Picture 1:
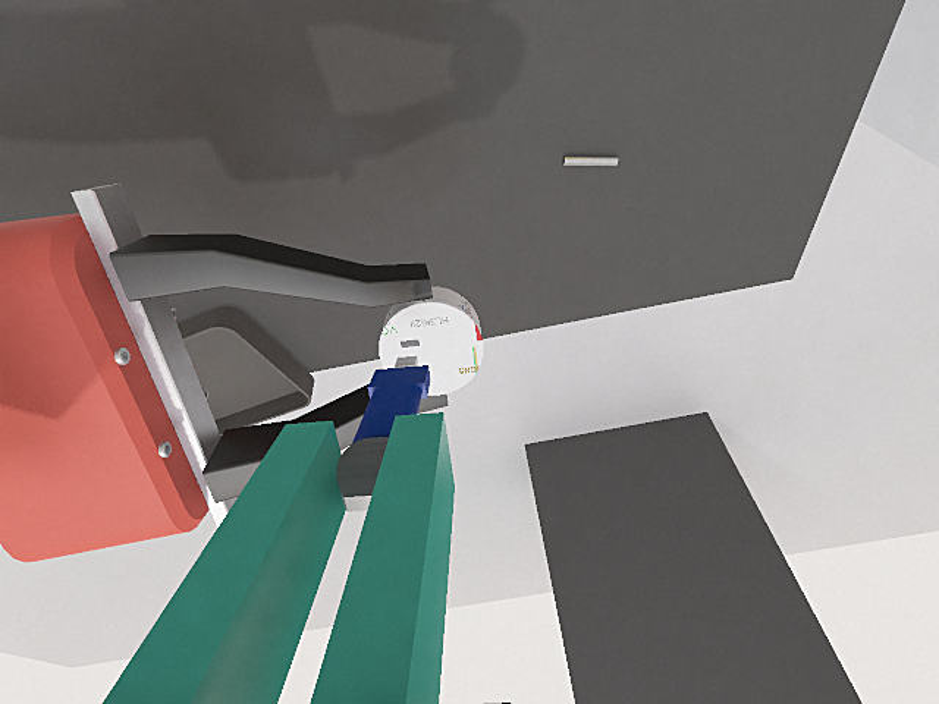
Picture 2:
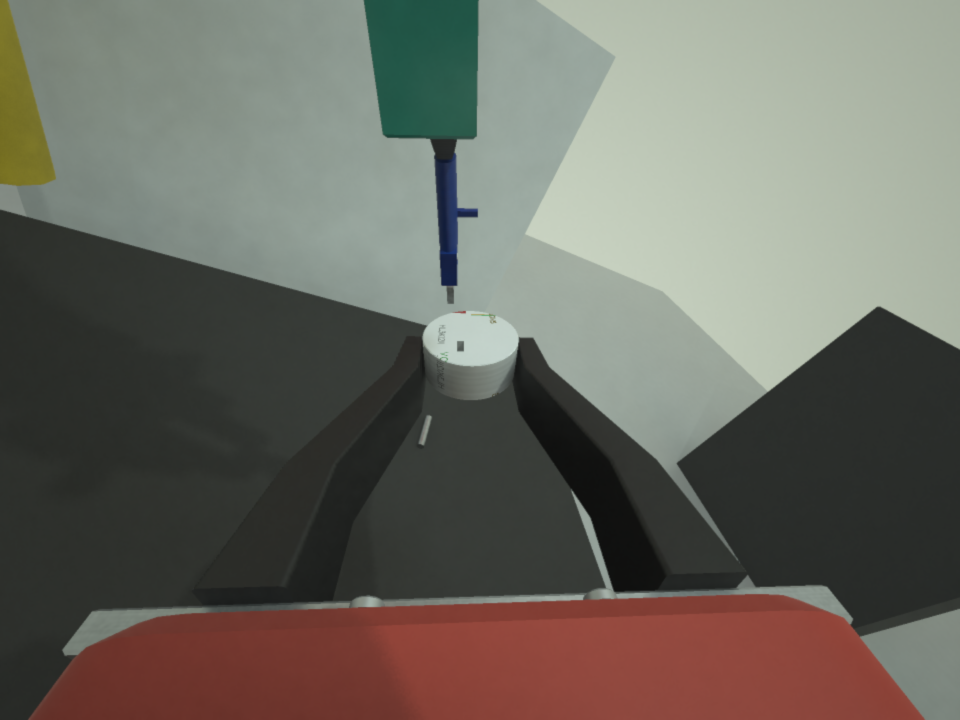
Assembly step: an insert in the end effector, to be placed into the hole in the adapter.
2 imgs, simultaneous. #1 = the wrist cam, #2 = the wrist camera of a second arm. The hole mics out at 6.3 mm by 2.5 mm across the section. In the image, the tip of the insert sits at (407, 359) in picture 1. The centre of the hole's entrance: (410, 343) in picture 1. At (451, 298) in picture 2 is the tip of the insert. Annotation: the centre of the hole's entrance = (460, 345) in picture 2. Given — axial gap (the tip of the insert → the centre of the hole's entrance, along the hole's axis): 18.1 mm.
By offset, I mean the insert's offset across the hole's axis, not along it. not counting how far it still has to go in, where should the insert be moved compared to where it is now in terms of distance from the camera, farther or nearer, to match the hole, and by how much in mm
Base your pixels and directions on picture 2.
nearer, 1 mm
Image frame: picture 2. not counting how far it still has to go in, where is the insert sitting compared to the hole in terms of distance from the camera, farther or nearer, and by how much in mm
farther, 1 mm
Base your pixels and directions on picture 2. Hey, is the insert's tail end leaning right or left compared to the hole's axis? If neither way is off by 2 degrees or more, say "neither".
neither
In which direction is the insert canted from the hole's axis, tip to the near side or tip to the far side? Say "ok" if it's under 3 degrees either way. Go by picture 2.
far side
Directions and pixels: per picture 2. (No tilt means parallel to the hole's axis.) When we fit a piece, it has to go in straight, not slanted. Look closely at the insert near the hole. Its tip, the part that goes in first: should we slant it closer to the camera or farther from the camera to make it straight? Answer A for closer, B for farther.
A
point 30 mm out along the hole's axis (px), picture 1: (403, 390)
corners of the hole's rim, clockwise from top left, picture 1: (400, 341), (418, 339), (419, 345), (401, 348)
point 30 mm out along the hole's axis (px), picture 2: (461, 265)
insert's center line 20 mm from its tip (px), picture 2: (448, 238)
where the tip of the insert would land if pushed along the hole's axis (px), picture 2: (451, 344)
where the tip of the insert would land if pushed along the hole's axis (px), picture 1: (411, 334)
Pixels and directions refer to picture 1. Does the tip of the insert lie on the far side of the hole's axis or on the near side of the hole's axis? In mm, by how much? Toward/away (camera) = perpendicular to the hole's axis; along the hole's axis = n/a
near side, 3 mm
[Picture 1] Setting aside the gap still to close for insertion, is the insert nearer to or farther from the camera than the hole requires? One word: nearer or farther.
nearer
